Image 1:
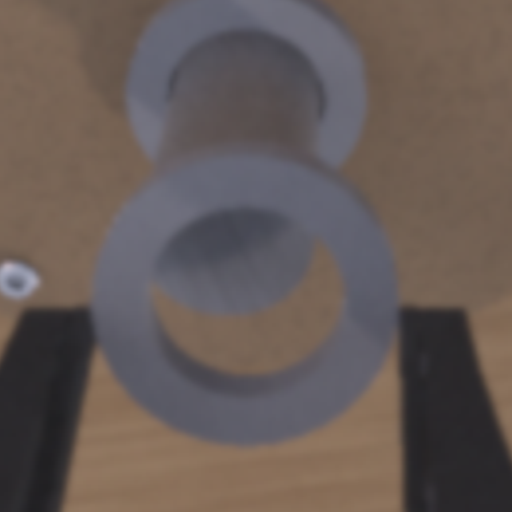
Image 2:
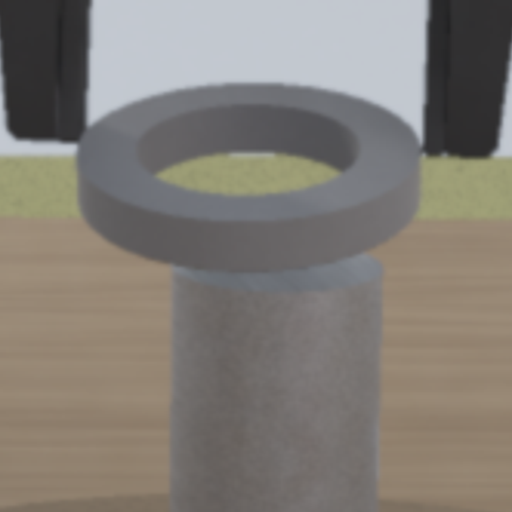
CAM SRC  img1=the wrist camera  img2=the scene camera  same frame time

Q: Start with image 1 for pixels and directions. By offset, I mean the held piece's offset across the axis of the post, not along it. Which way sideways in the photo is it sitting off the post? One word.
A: right
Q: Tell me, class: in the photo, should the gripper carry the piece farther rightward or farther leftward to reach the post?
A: It should carry it farther leftward.
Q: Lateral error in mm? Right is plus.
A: 3 mm
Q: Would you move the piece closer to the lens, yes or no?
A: Yes
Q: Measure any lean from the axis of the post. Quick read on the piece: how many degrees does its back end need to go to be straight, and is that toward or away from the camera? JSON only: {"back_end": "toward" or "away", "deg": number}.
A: {"back_end": "away", "deg": 12}
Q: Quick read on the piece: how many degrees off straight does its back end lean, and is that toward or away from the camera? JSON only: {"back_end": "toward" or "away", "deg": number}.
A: {"back_end": "toward", "deg": 12}
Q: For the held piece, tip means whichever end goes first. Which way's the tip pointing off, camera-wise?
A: Away from the camera.
